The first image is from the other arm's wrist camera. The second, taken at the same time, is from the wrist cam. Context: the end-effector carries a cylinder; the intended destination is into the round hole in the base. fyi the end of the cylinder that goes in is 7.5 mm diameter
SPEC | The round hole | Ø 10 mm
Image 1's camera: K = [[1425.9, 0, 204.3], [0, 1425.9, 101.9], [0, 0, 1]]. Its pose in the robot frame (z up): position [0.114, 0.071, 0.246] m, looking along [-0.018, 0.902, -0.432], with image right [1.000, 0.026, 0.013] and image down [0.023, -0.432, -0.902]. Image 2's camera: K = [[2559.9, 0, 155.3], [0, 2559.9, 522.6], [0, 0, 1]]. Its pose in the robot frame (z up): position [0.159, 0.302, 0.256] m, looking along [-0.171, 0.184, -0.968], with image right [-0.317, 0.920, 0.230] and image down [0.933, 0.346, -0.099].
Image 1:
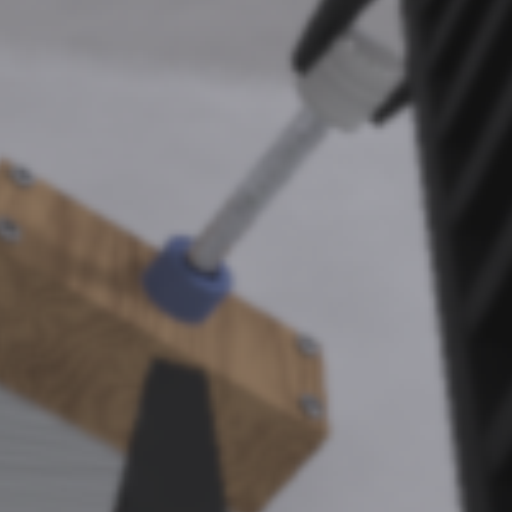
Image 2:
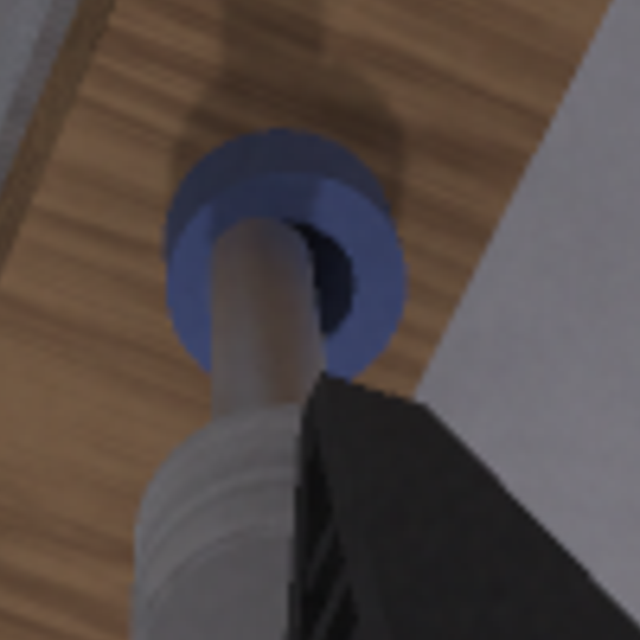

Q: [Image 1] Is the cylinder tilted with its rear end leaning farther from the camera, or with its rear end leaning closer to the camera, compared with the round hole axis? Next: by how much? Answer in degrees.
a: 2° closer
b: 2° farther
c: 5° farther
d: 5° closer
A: a
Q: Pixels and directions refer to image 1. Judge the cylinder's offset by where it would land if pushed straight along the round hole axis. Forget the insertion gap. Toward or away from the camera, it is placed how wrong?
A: Too much toward the camera
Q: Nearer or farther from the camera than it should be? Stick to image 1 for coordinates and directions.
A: nearer
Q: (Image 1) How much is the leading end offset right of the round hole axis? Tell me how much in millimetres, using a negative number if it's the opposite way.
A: -1
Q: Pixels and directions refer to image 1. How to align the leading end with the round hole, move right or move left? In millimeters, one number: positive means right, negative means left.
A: +1
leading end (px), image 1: [201, 259]
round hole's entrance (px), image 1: [200, 263]
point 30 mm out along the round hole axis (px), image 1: [279, 165]
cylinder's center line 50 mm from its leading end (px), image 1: [338, 91]
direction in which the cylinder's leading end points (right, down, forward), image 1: [-0.56, 0.73, 0.40]
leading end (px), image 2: [259, 266]
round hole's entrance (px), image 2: [286, 288]
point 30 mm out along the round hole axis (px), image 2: [316, 455]
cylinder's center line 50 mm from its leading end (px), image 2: [285, 570]
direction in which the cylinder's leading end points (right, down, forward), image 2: [0.01, -0.42, 0.91]
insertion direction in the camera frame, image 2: [-0.02, -0.43, 0.90]
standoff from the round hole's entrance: 3 mm
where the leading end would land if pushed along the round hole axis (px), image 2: [257, 254]
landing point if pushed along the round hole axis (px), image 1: [194, 267]
